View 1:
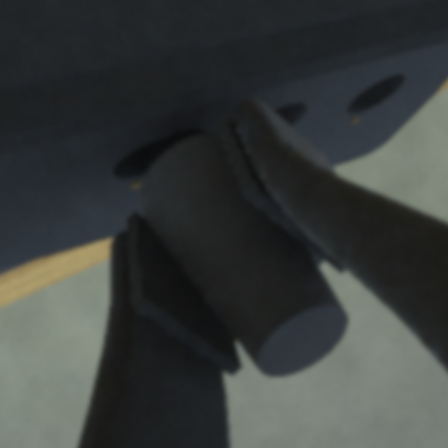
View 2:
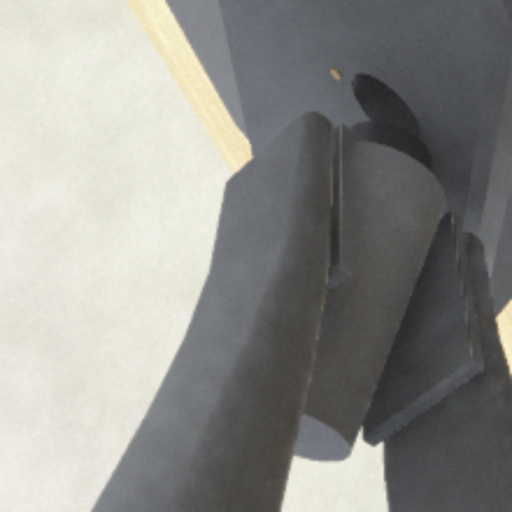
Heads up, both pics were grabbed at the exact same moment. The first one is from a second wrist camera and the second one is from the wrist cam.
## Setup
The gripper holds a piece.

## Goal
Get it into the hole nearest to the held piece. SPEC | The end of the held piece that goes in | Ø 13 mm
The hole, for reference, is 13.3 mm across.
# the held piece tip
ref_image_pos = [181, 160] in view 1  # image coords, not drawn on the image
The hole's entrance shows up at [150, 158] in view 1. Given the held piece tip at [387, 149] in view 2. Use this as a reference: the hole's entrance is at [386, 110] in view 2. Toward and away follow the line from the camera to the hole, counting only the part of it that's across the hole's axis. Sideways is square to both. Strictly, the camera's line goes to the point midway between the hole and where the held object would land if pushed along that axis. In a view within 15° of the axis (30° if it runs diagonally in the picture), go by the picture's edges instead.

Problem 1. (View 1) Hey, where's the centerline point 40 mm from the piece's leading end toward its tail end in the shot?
[303, 342]
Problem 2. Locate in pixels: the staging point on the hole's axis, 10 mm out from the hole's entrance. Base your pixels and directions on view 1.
[175, 212]
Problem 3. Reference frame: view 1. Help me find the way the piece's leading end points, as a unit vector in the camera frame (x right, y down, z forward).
[-0.32, -0.49, 0.81]
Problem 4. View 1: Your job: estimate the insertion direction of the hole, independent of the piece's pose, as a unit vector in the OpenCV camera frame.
[-0.37, -0.81, 0.46]
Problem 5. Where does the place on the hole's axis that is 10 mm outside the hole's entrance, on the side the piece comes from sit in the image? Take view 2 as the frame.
[336, 158]
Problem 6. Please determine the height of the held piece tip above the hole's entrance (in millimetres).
3 mm
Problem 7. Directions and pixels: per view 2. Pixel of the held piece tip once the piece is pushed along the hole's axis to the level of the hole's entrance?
[401, 135]
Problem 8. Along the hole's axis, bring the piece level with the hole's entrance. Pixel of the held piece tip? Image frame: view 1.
[174, 145]
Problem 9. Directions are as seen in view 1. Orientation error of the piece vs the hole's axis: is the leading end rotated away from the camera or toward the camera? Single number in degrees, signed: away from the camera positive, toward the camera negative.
27.0
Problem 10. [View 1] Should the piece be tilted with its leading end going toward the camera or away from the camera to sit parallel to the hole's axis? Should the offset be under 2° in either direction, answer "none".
Toward
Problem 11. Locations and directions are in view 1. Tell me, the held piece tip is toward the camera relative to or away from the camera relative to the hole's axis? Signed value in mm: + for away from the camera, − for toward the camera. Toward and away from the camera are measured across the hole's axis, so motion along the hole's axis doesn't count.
-1
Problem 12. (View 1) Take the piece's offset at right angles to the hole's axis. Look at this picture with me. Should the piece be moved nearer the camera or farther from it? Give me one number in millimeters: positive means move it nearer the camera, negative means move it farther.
-1 mm
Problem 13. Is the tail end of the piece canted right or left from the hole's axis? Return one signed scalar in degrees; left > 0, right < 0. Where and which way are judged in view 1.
-5.4
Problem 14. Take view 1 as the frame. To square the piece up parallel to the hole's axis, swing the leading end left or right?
Right
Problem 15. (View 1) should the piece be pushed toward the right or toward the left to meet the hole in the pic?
toward the left
